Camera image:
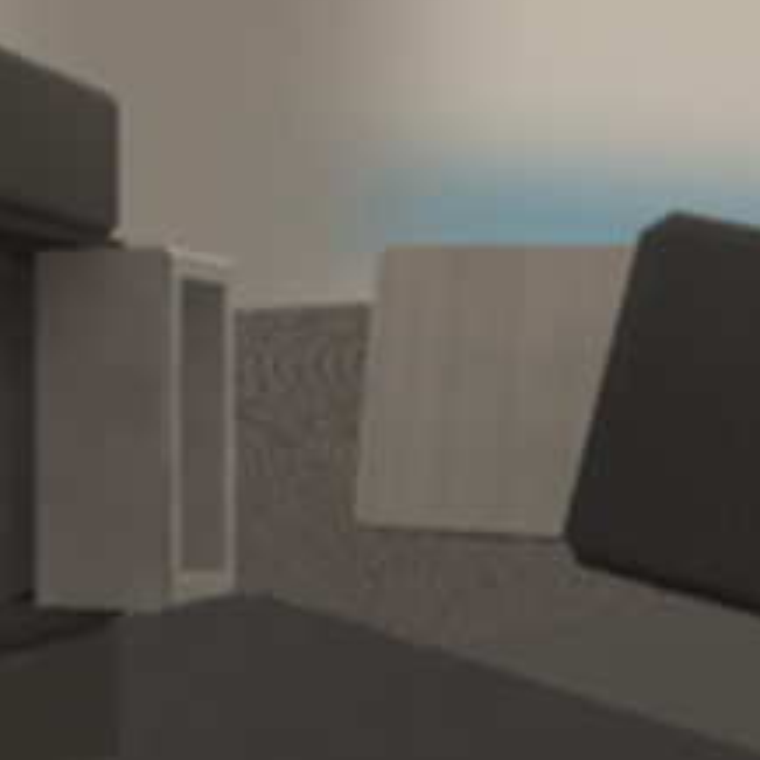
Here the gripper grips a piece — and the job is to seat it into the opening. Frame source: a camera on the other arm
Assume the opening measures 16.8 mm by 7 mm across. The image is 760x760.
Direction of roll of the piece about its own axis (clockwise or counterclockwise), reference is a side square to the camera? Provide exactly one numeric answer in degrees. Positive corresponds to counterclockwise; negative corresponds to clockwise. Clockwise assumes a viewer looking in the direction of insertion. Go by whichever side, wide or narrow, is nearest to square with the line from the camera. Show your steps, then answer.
Across its tip, its midline runs from (366, 515) to (385, 269)
Square to the camera, that would run from (371, 516) to (379, 266)
So it's rolled about 9° clockwise
So: -9
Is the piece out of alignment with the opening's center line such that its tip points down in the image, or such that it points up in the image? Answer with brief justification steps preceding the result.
Tip at (375, 391)
10 mm back along its center line: (559, 396)
If it were straight, that would be at (558, 390)
The difference has a component of 6.7 px down in the image
At about 18.91 px/mm, that's 6.7 / 18.91 = 0.4 mm
Its back end leans asin(0.4 / 10) = 2° that way, so its tip points up in the image
So: up
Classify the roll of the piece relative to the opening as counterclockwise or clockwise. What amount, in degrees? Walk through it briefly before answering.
Across its tip, its midline runs from (366, 515) to (385, 269)
Matched to the opening, that would run from (371, 516) to (380, 266)
So it's rolled about 8° clockwise
So: 8° clockwise
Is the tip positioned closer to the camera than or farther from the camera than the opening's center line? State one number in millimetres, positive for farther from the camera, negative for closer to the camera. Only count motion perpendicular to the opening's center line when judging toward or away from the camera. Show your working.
Tip at (375, 391), opening at (203, 428)
Gap along the axis ≈ 9.4 mm
Pushed straight in, it lands at (216, 393)
Its miss has a component of 13.1 px farther from the camera
Scale that way ≈ 6.63 px/mm
Offset = 13.1 / 6.63 = 2.0 mm
So: 2.0
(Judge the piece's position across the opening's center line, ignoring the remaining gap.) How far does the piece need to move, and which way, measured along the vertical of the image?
2.0 mm toward the bottom
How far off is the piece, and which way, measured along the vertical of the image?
2.0 mm toward the top
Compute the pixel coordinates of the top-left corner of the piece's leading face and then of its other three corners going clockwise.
(375, 261), (395, 277), (376, 519), (355, 512)
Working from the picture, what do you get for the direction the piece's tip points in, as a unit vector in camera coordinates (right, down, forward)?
[-0.90, -0.04, 0.44]
